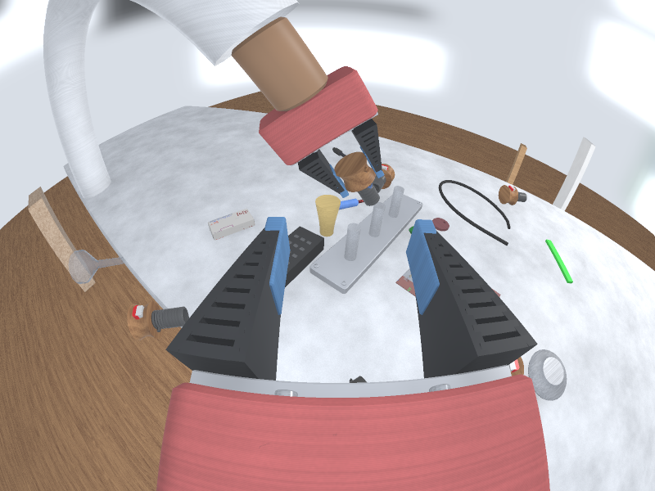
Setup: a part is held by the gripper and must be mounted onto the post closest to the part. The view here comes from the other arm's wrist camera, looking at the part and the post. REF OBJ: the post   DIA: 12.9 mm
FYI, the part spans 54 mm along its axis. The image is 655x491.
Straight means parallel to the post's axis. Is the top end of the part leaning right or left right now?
Left

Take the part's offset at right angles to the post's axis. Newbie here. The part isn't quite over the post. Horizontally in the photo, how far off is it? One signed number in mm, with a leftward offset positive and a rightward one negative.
+9.0 mm

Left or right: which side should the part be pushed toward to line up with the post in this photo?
right

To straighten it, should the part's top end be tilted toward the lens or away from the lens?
Away from the lens, 17 degrees.

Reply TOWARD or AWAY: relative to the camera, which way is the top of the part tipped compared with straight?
TOWARD
